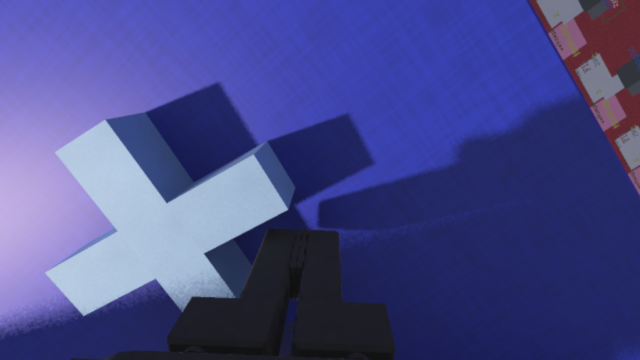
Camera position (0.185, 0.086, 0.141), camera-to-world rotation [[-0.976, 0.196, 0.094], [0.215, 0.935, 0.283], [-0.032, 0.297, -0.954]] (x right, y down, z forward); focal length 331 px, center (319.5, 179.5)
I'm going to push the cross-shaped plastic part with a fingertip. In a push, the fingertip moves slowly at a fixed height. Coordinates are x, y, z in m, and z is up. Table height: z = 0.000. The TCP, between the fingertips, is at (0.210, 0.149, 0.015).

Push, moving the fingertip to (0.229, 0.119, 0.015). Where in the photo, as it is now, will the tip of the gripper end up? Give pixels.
(240, 185)

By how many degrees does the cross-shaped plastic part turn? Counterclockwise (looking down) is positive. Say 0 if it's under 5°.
25

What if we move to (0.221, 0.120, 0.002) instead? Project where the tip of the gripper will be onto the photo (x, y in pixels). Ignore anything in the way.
(266, 173)

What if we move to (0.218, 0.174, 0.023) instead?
(297, 307)

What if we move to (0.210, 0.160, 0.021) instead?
(307, 271)
